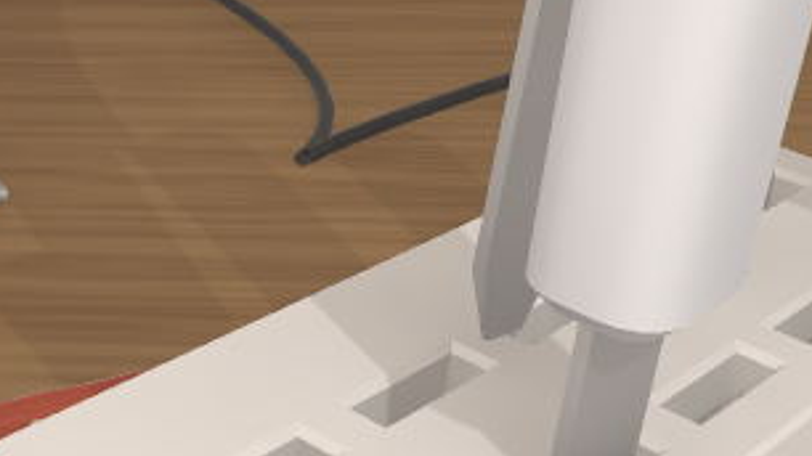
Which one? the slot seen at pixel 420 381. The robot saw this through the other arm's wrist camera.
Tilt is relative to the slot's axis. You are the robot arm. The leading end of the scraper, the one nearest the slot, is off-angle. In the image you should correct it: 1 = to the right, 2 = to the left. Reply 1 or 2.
1
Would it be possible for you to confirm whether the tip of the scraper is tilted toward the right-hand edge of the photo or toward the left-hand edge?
It is tilted toward the left-hand edge.
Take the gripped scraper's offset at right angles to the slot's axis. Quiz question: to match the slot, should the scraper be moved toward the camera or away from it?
Toward it
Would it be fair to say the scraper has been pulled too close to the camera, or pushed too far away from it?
pushed
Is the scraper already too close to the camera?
No
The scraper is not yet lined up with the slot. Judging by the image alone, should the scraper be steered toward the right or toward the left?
Toward the left
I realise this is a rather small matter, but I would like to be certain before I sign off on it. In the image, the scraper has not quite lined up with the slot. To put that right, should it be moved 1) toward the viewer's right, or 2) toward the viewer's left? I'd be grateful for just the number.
2
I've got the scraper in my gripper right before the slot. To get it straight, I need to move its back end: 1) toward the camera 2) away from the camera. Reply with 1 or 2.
1
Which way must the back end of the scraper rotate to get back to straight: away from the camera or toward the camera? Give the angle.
Toward the camera, 5°
